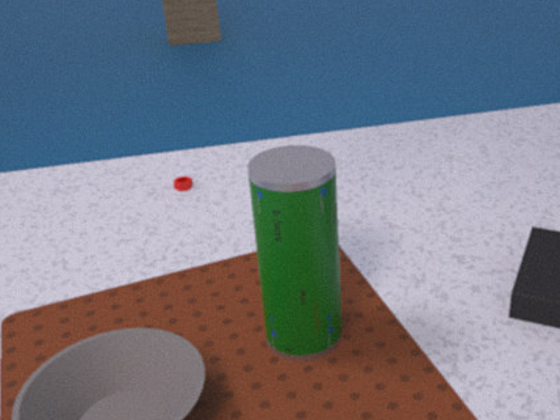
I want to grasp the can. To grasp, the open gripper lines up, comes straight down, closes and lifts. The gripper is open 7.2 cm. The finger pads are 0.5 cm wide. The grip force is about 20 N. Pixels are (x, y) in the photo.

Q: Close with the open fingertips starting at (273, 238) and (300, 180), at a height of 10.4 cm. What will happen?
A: It's held firmly, and lifts cleanly.
